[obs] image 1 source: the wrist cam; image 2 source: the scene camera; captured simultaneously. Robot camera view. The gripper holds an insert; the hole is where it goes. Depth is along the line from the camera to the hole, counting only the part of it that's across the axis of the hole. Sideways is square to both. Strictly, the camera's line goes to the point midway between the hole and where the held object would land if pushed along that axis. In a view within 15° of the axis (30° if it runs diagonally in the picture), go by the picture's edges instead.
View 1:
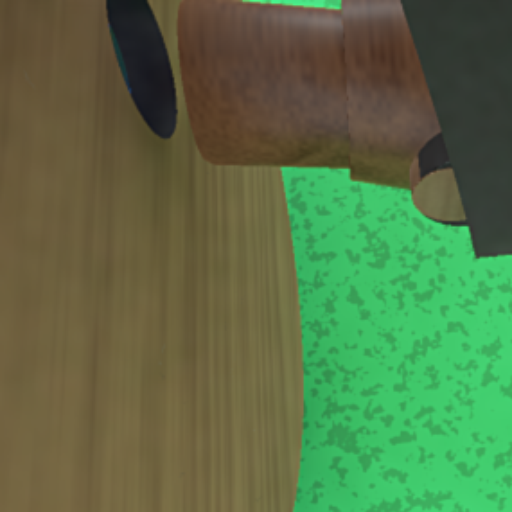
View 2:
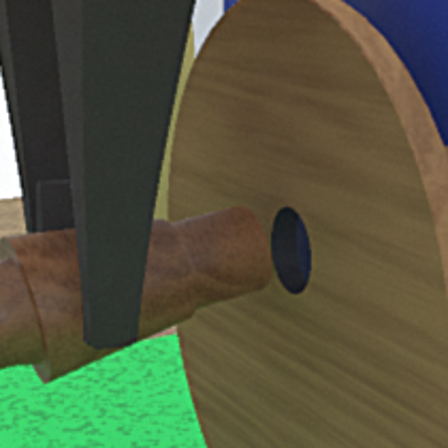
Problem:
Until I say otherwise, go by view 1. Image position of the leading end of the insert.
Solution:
(196, 84)

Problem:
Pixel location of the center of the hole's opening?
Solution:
(145, 58)

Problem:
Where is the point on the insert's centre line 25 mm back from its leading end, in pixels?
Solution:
(398, 95)

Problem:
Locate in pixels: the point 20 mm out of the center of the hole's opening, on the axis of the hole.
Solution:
(305, 49)

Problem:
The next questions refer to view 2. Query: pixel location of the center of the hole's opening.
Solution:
(290, 250)

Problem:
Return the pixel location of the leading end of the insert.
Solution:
(252, 247)

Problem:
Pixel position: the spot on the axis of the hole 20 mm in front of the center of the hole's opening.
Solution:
(202, 261)

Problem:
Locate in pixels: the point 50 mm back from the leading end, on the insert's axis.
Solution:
(20, 312)

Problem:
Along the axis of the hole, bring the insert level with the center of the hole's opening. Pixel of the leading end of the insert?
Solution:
(279, 243)

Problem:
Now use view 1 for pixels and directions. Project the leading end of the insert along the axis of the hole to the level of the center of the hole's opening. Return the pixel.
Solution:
(142, 87)

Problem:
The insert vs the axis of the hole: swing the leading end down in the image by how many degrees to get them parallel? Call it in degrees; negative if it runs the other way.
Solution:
6.1

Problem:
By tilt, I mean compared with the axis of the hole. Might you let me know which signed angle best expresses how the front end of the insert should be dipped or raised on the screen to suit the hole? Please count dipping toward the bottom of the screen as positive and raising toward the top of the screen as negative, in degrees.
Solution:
+6.1°

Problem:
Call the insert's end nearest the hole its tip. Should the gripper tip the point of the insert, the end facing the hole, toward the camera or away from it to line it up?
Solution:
Away from it

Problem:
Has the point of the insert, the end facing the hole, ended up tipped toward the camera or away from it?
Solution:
Toward the camera

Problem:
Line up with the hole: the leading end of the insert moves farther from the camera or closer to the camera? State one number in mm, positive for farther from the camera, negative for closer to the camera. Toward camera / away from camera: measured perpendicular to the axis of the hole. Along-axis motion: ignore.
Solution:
3.8

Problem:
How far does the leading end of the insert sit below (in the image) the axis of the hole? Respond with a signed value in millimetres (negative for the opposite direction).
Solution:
3.2
